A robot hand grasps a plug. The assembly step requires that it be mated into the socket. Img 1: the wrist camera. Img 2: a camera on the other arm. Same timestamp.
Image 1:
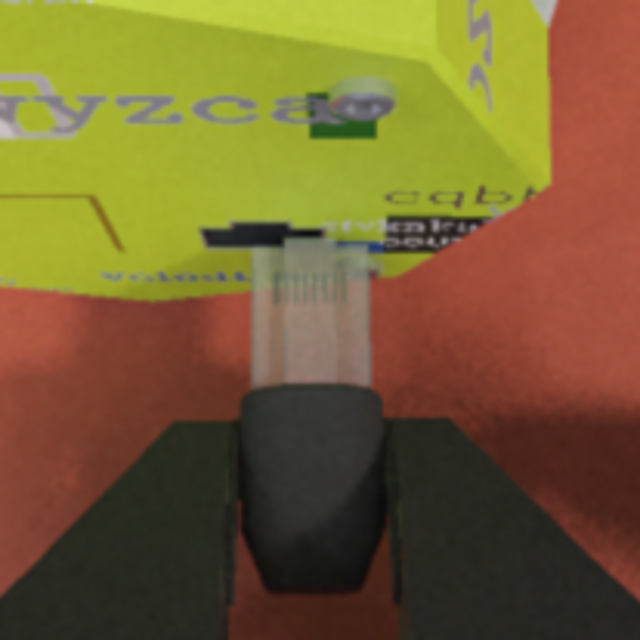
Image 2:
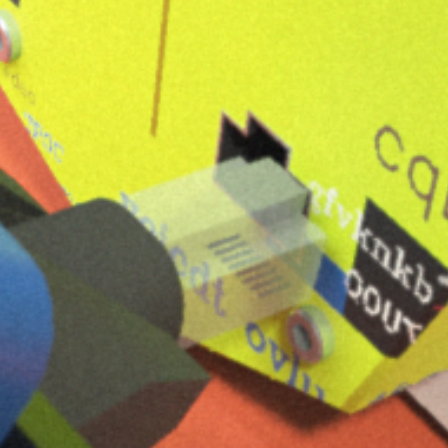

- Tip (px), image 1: (309, 256)
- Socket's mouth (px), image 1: (263, 238)
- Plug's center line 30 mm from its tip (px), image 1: (313, 549)
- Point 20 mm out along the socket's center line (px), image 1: (259, 431)
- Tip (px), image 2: (277, 227)
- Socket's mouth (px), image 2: (261, 186)
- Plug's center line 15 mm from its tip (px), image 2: (132, 280)
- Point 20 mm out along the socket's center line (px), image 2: (63, 266)
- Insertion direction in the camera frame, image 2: [0.85, -0.39, 0.36]
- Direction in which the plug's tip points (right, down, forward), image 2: [0.83, -0.36, 0.43]
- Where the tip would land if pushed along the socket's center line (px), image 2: (294, 219)
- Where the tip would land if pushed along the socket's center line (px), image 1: (310, 239)
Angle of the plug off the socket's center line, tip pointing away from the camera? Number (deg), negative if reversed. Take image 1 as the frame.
4
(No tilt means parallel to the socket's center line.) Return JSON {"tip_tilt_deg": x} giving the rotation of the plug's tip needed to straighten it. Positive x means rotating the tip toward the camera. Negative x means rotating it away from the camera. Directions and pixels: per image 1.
{"tip_tilt_deg": 4}
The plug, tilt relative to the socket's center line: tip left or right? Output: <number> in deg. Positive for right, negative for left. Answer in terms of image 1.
-1
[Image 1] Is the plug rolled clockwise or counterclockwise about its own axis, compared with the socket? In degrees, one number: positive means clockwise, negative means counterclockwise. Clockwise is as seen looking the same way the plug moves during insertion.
1
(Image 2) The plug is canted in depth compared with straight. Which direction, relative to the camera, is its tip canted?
Away from the camera
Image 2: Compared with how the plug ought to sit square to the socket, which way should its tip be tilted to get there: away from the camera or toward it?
Toward it
